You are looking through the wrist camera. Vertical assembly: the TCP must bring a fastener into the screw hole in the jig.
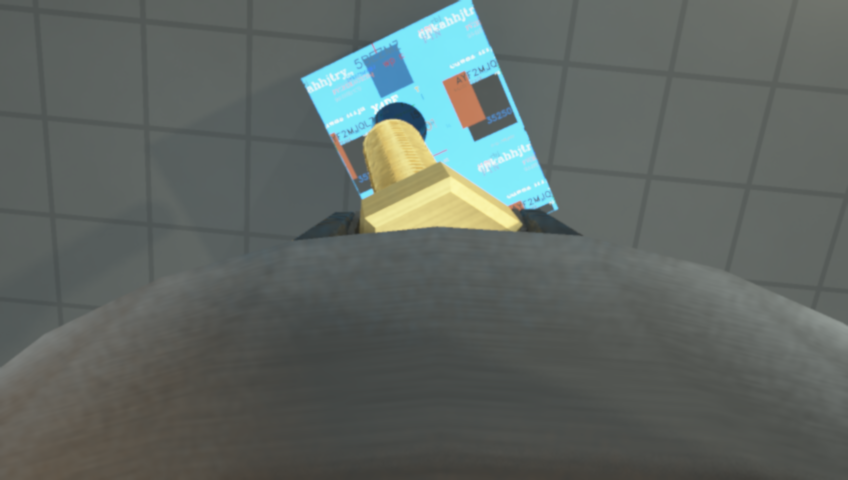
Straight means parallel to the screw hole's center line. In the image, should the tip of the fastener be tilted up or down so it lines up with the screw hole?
down

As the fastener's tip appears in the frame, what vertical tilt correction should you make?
Tip tilted down

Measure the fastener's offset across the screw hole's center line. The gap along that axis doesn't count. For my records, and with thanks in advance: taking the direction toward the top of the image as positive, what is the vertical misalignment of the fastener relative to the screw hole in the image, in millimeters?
-1 mm

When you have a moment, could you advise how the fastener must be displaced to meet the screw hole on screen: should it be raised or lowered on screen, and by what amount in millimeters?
Raised, 1 mm

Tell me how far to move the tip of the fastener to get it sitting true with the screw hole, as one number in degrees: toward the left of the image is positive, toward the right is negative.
-9°

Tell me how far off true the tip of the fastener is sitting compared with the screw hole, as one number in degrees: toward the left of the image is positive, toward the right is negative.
9°
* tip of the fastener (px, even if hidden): x=392, y=148
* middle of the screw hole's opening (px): x=398, y=130
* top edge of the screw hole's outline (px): x=398, y=101
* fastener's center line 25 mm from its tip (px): x=401, y=168
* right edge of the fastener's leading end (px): x=420, y=147
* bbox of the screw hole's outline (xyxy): [370, 101, 427, 158]
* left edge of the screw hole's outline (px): x=370, y=130
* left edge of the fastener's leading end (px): x=365, y=149
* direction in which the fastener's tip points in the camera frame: [-0.14, -0.37, 0.92]

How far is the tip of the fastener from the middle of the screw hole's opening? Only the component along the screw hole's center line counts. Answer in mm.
Can't tell exactly when looking along the axis: roughly 19 to 45 mm. A look from the side would settle it.
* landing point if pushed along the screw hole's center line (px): x=397, y=134
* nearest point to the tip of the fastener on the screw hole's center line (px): x=394, y=144
